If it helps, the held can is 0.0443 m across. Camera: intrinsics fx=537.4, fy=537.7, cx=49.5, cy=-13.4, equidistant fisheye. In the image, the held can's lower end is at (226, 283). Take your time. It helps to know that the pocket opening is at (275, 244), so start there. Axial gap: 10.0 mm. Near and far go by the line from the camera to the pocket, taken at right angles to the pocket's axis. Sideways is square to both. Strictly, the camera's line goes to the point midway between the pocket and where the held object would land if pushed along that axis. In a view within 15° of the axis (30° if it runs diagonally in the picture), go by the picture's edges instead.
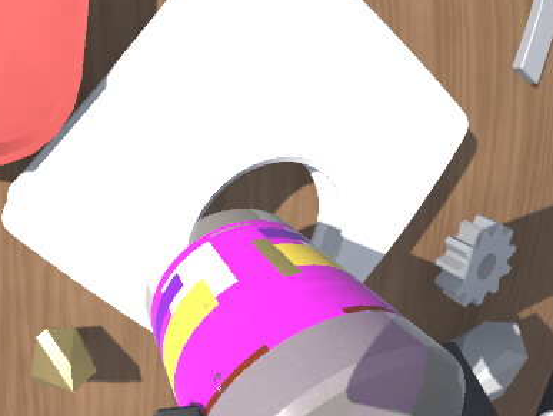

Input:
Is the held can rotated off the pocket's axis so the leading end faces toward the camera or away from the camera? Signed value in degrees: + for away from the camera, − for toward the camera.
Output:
0
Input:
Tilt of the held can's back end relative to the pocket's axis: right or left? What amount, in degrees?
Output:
0°
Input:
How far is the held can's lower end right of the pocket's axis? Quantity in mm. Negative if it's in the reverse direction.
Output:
-16.8
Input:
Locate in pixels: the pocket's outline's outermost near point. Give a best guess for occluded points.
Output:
(228, 188)
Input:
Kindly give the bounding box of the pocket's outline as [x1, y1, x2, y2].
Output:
[194, 163, 348, 317]
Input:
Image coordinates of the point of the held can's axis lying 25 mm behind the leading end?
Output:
(259, 329)
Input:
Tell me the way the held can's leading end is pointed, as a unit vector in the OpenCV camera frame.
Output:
[0.00, 0.07, 1.00]
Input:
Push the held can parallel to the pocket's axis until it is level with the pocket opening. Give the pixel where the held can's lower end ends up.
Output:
(216, 267)
